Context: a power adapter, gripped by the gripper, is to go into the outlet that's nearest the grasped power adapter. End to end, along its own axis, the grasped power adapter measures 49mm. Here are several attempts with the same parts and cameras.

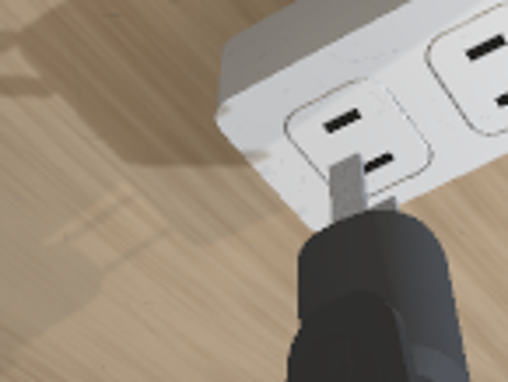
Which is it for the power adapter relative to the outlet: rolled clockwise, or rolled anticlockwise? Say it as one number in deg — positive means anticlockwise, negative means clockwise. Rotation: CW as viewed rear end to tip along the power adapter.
0.0
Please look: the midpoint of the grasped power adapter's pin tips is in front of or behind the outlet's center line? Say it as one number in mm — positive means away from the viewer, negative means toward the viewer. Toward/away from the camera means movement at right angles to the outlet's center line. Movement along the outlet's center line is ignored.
0.0

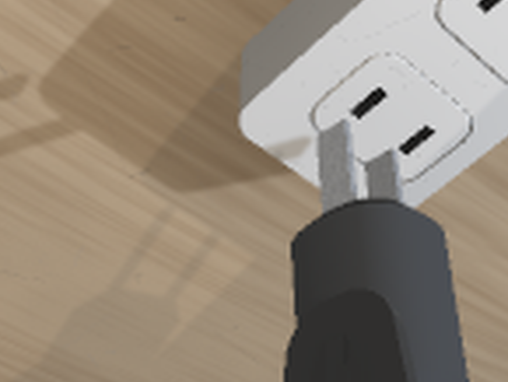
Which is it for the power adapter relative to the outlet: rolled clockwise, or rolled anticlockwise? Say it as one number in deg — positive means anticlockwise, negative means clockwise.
-2.9
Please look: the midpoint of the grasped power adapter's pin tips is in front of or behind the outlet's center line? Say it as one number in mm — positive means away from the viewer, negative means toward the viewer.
-3.2

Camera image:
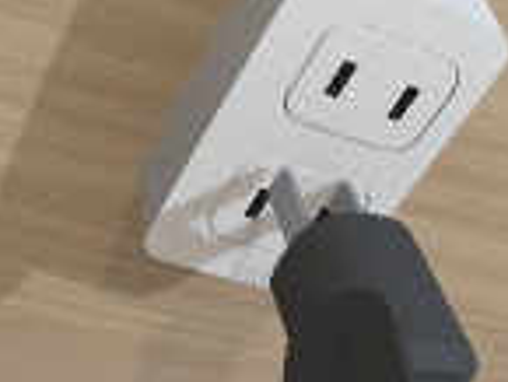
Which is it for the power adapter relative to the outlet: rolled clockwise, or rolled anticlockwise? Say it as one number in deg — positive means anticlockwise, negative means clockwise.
0.0
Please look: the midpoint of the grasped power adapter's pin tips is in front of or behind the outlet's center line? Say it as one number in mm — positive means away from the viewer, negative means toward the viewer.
-7.0

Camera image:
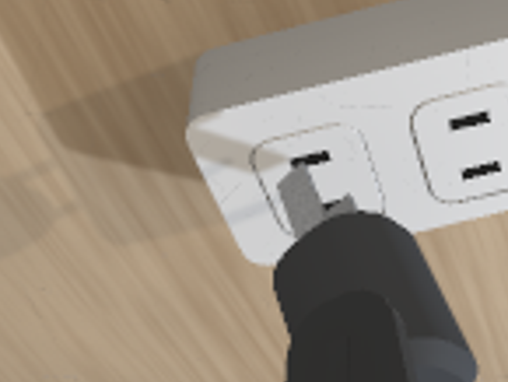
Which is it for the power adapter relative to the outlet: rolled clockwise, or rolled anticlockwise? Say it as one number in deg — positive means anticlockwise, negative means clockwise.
26.0
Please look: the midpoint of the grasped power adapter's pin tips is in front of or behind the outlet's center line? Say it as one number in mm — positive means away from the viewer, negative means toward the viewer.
-5.3

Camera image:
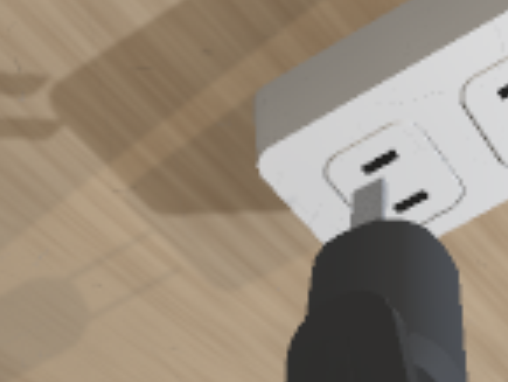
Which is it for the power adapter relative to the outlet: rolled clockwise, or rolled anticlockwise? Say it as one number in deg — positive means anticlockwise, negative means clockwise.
0.0
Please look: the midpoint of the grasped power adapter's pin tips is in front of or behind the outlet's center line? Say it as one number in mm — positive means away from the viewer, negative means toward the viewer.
-3.8

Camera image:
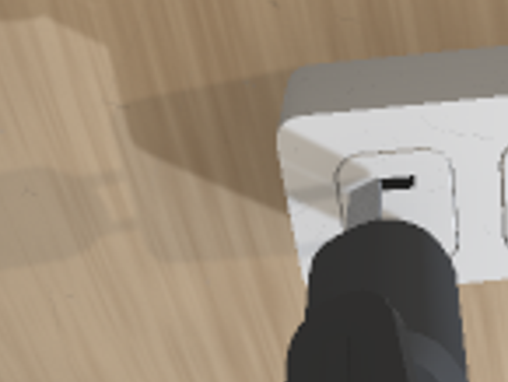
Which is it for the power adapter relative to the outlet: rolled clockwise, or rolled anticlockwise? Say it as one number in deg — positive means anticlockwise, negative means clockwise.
23.9
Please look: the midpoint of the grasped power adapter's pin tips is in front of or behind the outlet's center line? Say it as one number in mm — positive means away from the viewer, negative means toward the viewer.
-0.8
